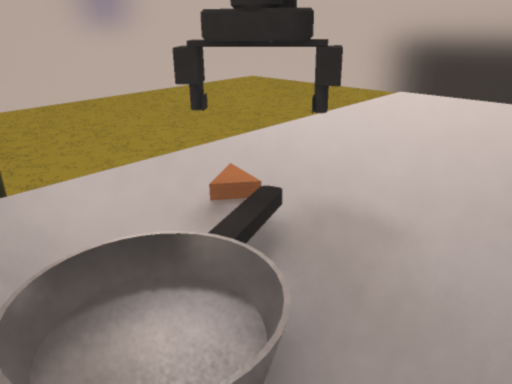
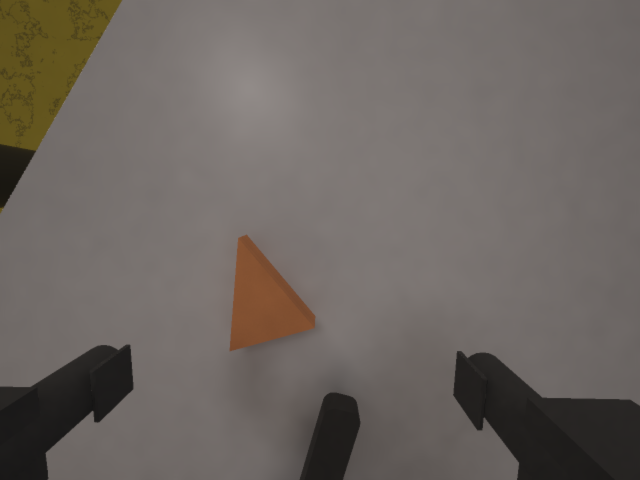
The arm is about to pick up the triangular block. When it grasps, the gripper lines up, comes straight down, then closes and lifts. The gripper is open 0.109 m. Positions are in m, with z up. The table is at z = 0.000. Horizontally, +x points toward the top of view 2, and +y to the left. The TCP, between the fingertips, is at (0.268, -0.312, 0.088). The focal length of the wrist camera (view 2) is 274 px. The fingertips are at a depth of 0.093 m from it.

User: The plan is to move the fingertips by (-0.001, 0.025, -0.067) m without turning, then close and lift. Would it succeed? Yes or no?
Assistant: No

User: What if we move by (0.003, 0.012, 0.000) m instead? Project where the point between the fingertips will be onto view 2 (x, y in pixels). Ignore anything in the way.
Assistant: (256, 360)

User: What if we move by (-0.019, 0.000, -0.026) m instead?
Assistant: (299, 375)

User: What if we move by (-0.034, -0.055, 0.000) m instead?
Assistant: (450, 460)

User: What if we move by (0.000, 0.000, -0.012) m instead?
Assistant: (296, 350)

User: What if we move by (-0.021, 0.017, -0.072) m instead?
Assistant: (278, 331)

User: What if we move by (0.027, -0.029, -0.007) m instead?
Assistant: (378, 286)

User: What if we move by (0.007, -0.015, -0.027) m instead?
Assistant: (334, 317)

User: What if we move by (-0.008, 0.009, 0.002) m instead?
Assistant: (264, 395)
